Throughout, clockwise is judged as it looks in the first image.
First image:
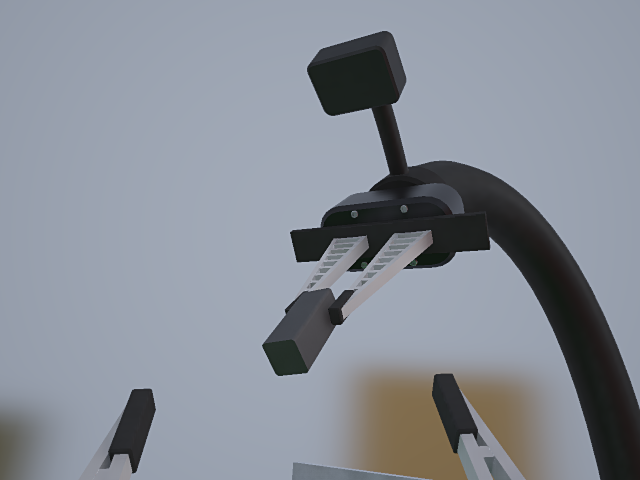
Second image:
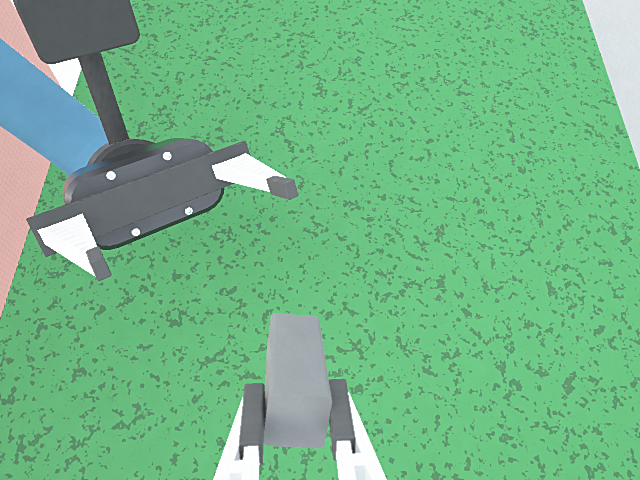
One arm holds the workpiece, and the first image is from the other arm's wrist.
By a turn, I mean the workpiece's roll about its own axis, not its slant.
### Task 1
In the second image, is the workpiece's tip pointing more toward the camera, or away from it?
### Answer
away
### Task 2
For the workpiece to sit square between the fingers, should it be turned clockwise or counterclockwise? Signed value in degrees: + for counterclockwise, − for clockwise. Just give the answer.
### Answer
-8
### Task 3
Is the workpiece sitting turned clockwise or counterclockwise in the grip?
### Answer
counterclockwise
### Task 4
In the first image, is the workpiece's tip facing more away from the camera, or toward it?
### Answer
toward
